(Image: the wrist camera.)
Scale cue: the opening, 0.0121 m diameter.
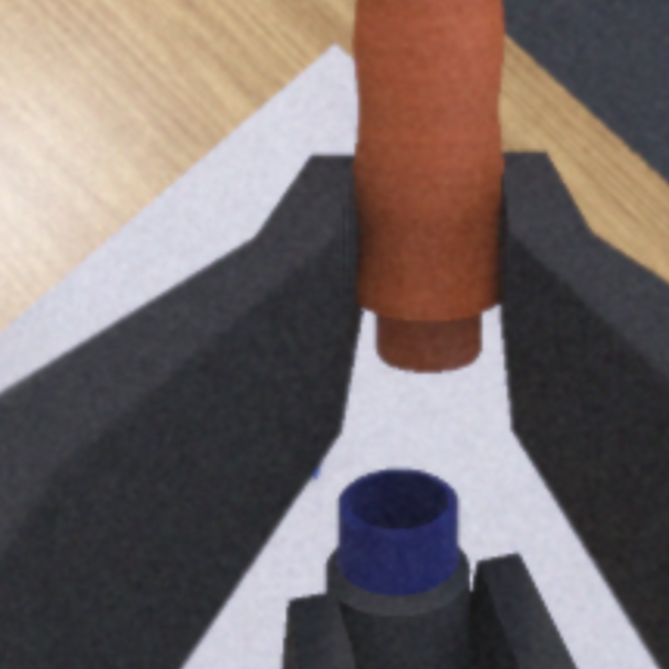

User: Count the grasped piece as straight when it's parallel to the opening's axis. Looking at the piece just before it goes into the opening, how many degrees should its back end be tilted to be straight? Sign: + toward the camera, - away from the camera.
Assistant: +5.5°

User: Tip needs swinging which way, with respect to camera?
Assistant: Away from the camera.

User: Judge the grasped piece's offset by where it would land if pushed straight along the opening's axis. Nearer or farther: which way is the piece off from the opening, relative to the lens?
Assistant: Nearer

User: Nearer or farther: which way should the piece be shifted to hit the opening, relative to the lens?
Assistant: Farther
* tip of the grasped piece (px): (428, 354)
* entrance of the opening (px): (398, 499)
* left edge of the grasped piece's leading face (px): (378, 354)
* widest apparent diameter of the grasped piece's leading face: 100 px
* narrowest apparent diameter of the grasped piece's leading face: 37 px
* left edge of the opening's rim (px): (348, 499)
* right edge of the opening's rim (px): (448, 499)
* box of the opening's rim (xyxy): [348, 472, 448, 529]
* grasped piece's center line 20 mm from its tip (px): (428, 176)
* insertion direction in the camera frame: [-0.02, 0.98, 0.21]
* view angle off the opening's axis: 57.7°
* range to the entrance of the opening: 16.5 cm
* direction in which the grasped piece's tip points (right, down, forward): [0.00, 0.99, 0.12]
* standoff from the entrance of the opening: 23 mm
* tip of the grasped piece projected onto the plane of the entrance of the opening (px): (426, 539)
